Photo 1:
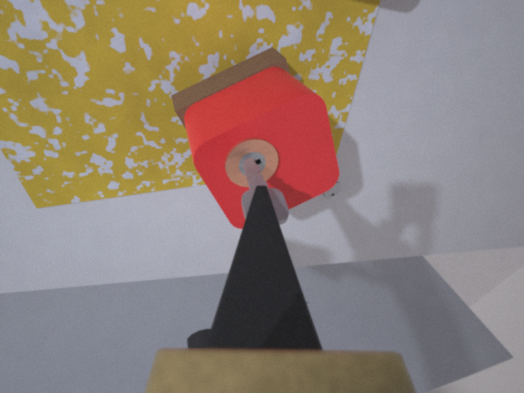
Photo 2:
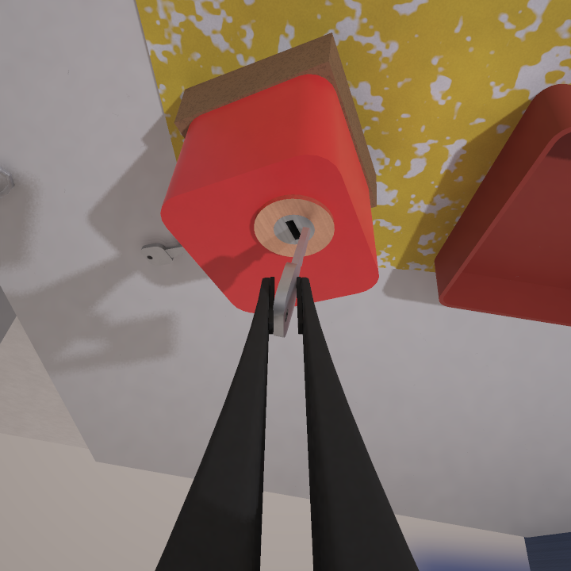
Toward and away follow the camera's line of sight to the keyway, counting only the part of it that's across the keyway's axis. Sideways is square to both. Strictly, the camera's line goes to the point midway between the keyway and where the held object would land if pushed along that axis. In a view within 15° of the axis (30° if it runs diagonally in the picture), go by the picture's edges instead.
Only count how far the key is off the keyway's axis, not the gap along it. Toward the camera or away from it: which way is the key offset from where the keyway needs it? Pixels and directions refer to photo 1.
Toward
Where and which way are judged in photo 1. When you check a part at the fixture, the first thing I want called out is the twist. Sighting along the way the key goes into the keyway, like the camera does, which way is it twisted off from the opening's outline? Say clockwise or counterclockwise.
clockwise
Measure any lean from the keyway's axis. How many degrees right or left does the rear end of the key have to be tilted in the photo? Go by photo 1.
7° right.
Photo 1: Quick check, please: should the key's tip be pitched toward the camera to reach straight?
No
